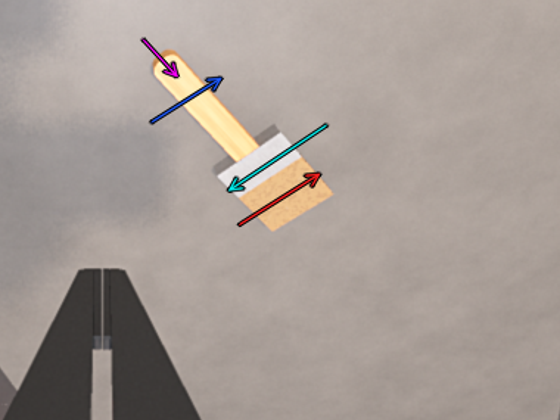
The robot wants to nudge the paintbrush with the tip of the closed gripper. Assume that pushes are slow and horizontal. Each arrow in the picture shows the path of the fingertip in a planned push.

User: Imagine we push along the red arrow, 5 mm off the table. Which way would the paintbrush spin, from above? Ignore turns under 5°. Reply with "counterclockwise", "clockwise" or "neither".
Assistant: counterclockwise
